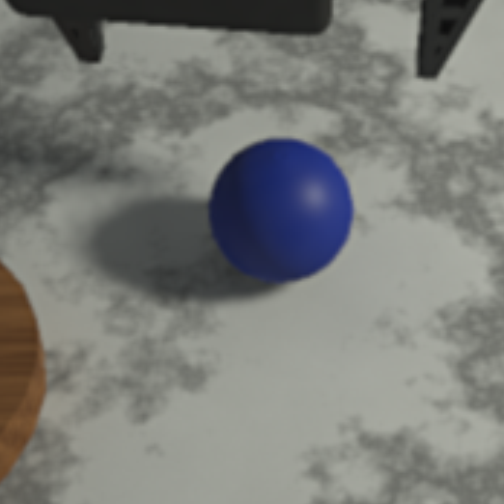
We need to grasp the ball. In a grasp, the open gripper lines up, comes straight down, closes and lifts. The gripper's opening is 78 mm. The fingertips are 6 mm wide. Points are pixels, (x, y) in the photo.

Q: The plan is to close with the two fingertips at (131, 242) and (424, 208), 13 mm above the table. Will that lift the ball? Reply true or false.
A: true
